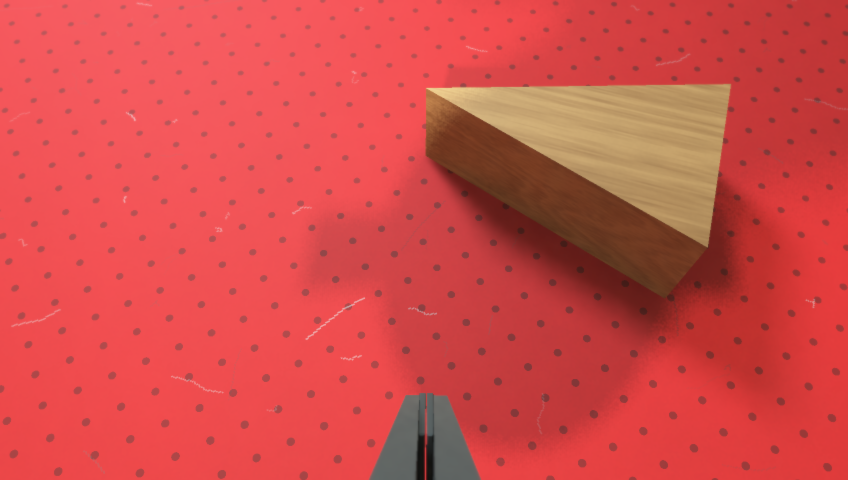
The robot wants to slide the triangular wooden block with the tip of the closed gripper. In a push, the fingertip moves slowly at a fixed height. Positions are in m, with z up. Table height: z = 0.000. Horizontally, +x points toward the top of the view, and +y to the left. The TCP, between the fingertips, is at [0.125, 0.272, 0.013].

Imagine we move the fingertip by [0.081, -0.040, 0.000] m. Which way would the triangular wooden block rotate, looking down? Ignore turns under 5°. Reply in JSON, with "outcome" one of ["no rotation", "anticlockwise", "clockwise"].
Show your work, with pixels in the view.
The push goes from [426, 418] to [577, 103].
In the view, it goes mostly up.
The center of mass is at [603, 169].
The push's line passes left of the center of mass.
Pushing up, left of the center of mass, turns it clockwise.
Answer: {"outcome": "clockwise"}

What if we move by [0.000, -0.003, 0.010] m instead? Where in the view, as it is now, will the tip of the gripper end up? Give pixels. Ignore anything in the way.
[439, 408]
